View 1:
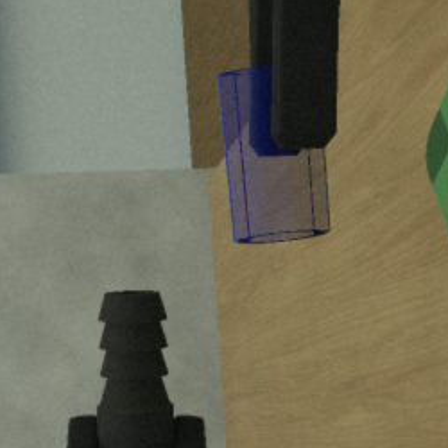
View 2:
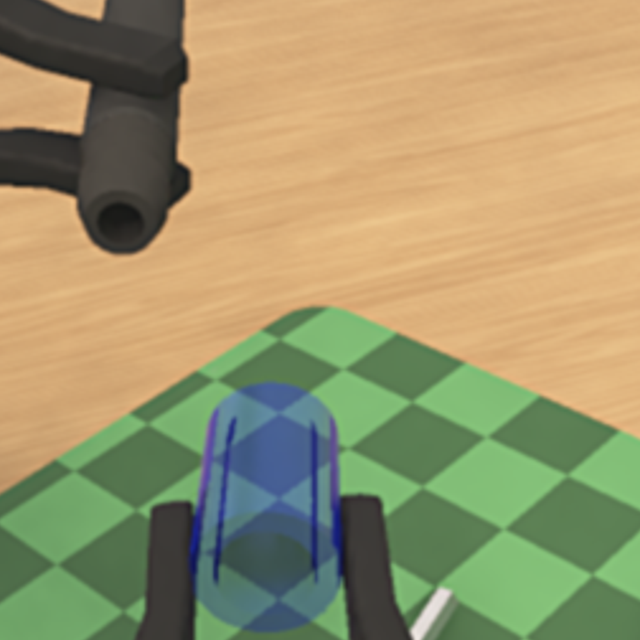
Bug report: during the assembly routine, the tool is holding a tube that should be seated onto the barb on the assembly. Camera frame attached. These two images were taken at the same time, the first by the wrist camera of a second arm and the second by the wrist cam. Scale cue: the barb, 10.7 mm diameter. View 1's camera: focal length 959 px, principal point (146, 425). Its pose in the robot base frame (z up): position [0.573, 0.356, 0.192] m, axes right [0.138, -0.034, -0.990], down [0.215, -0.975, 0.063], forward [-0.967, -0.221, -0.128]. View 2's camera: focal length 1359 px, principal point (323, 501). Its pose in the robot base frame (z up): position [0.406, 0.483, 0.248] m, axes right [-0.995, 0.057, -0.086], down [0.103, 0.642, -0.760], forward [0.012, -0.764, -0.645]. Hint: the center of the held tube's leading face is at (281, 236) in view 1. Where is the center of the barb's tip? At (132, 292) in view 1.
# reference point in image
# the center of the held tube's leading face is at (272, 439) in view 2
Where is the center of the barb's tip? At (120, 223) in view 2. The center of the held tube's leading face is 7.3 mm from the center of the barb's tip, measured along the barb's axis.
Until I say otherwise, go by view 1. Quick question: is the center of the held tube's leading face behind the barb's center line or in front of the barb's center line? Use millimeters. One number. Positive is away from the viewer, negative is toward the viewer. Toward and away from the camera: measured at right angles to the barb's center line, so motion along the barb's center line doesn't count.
19
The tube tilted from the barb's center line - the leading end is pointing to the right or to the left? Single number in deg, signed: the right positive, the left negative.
5.3
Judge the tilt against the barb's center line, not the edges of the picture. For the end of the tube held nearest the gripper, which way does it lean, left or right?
left
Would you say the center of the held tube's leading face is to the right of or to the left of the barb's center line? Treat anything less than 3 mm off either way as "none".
right
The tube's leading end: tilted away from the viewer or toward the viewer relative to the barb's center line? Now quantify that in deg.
3.8° away
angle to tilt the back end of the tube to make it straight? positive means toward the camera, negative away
-3.8°
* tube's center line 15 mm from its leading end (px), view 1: (274, 144)
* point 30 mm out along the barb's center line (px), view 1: (126, 85)
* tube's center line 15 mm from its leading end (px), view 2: (268, 509)
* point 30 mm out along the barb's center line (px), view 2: (103, 377)
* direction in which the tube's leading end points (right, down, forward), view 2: [0.00, -0.57, 0.82]
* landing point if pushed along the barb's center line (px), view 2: (270, 403)
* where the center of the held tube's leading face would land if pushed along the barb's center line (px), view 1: (281, 280)
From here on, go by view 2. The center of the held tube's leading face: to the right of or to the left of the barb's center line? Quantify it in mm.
18 mm right
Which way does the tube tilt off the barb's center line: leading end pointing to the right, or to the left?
right
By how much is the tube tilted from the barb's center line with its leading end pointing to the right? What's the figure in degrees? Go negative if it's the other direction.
3.6
